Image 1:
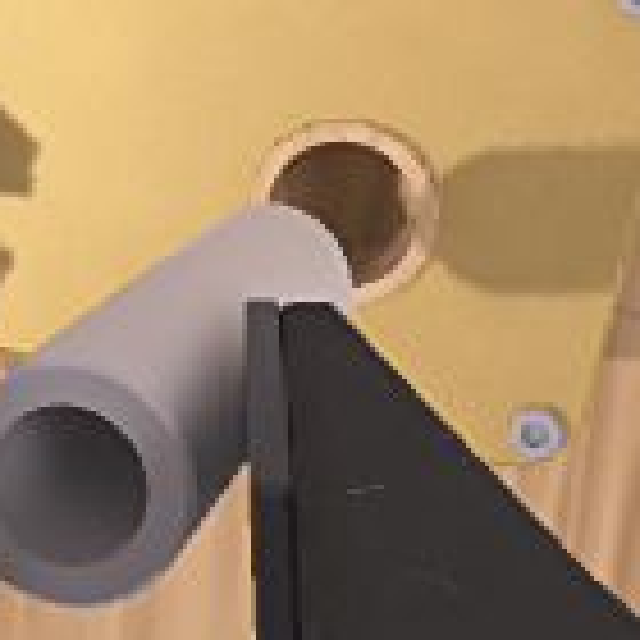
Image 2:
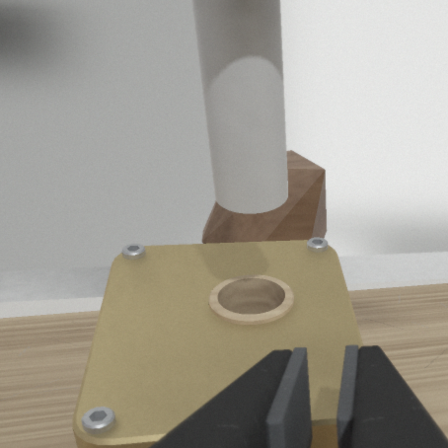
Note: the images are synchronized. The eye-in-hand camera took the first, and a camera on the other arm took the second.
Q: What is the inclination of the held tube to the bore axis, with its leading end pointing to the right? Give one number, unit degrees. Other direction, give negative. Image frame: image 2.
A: 2

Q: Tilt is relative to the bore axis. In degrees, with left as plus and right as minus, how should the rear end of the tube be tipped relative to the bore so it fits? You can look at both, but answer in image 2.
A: -2°

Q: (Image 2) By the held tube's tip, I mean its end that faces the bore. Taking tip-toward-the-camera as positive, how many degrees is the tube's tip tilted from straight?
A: -6 degrees

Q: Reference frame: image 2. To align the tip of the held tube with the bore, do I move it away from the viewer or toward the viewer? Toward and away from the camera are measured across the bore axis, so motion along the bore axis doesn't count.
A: Away

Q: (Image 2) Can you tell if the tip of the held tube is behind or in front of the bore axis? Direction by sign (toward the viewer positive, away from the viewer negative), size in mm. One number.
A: 4.6

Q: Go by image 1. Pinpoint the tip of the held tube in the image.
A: x=267, y=286

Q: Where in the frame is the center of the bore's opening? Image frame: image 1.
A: x=341, y=215

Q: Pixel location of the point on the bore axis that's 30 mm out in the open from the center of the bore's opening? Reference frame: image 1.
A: x=317, y=287

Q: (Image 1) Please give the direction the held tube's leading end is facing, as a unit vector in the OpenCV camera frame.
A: [0.19, -0.15, 0.97]

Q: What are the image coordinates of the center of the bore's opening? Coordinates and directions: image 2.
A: x=251, y=295

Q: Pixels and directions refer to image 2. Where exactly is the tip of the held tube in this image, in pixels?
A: x=252, y=194

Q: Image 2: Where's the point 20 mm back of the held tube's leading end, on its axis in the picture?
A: x=245, y=109

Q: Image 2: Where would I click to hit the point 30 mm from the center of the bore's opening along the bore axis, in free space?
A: x=246, y=185

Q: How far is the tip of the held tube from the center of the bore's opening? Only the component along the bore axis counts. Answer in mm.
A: 29.8 mm

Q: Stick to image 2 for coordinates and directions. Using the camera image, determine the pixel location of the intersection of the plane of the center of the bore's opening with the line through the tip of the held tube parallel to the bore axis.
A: x=256, y=305

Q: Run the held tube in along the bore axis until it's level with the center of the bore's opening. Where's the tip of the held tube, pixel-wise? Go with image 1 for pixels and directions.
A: x=298, y=215

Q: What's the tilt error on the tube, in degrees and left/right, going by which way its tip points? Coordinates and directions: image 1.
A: 5° right

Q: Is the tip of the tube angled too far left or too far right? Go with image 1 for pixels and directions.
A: Too far right
